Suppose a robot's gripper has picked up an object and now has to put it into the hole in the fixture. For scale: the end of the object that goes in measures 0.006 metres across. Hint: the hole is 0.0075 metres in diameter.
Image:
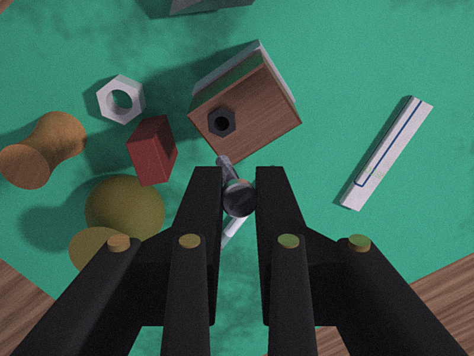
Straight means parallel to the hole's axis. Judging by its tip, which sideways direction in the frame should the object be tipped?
Right
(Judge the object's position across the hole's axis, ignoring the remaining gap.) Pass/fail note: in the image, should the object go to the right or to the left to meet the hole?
To the left
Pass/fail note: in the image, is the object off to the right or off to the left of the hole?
Off to the right
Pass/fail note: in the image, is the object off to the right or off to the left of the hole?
Off to the right
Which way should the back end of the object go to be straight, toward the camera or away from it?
Away from the camera, by 11°.
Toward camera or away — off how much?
4.3 mm away from the camera.
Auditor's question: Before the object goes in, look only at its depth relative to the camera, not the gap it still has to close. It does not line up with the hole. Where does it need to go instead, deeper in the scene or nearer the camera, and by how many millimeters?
Nearer the camera, 4.3 mm
